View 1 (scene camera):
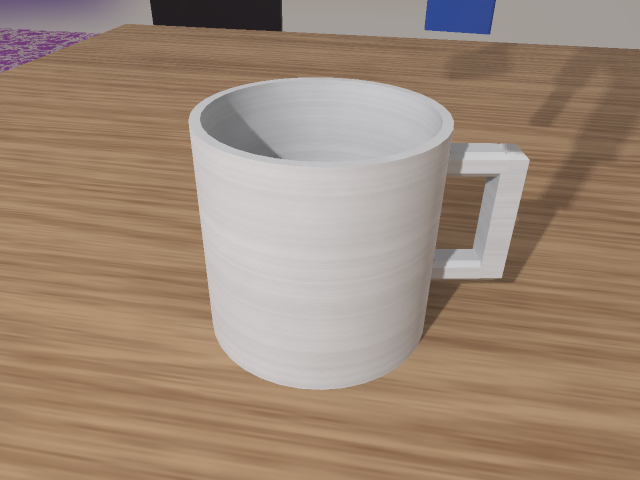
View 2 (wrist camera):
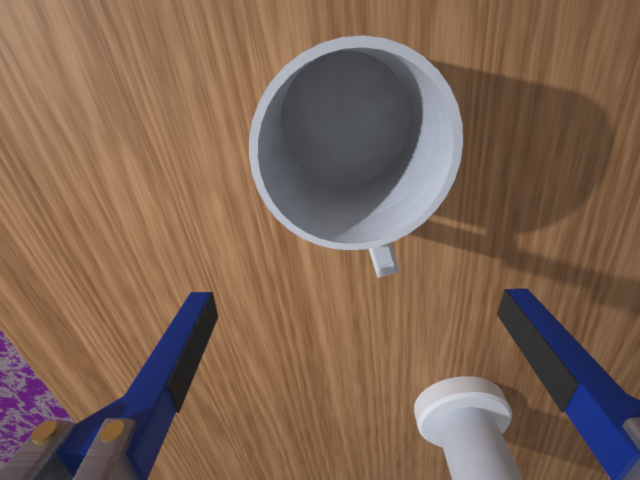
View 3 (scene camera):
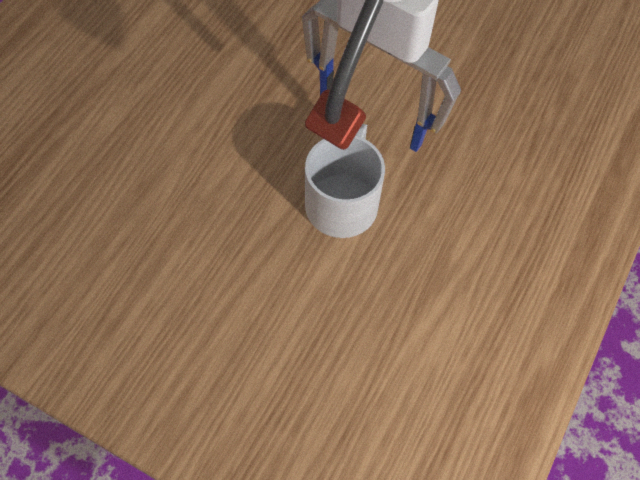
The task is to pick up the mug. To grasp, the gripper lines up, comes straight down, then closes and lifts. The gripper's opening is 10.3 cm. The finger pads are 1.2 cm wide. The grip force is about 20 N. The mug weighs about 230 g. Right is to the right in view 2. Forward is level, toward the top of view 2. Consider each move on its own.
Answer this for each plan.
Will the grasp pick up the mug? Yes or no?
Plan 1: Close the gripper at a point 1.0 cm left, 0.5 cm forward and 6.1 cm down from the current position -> Yes
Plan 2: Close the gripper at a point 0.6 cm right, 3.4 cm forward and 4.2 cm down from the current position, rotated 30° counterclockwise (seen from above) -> Yes
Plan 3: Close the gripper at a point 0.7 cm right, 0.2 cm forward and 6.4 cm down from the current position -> Yes
